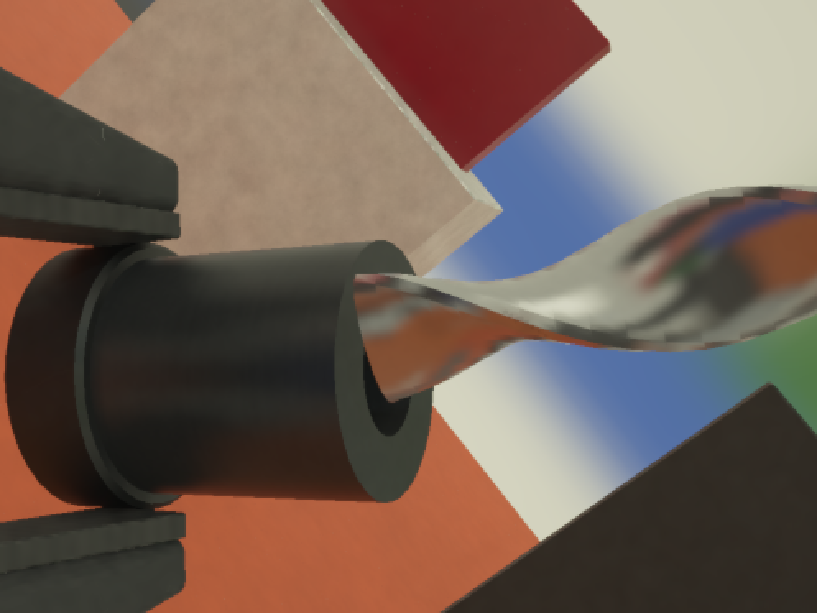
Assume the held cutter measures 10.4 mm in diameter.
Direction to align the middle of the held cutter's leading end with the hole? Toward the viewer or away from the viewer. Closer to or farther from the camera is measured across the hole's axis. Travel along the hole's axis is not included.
away

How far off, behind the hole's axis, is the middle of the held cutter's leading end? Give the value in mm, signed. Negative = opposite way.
-9.3

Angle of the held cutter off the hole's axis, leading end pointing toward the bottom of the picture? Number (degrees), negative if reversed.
9

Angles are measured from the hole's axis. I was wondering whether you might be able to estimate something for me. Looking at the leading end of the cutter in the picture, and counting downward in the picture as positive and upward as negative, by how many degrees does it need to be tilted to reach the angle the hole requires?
-9°

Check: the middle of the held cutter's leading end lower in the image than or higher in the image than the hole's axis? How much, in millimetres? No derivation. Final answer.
higher, 2.6 mm

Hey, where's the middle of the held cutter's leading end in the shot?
(374, 339)

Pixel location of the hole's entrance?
(389, 370)

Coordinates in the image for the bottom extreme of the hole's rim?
(390, 436)

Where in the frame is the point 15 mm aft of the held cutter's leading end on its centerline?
(569, 298)

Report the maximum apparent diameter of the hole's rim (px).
130 px

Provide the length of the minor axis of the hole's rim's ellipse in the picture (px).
49 px

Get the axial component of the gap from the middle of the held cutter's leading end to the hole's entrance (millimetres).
2.6 mm

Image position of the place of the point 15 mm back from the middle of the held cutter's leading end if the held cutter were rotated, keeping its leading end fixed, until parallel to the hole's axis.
(573, 332)

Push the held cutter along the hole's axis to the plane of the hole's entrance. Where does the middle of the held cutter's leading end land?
(343, 340)

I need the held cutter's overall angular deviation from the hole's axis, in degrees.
9°
